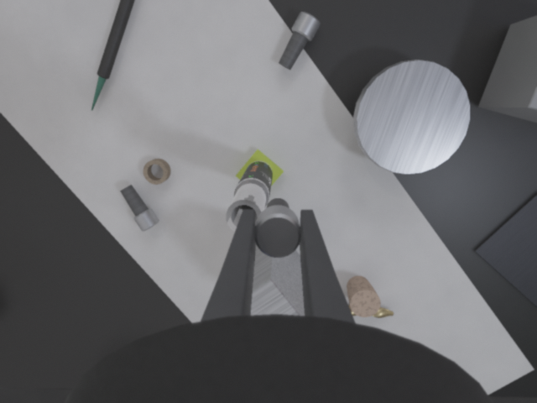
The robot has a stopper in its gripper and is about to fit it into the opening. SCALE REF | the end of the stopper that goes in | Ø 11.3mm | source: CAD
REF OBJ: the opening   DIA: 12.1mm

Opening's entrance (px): [244, 217]
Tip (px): [277, 209]
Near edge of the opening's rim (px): [246, 205]
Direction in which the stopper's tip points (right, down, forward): [0.03, -0.23, 0.97]
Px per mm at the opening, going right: 2.2
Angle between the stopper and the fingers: 17°
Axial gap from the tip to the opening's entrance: 11.5 mm
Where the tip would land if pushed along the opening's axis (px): [278, 202]
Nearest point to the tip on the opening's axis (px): [241, 225]

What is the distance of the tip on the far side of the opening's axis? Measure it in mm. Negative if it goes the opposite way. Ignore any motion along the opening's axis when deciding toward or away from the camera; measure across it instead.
-10.5

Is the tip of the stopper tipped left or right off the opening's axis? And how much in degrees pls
Left, 1°

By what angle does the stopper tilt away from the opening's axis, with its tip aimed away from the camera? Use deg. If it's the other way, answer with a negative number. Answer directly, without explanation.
1
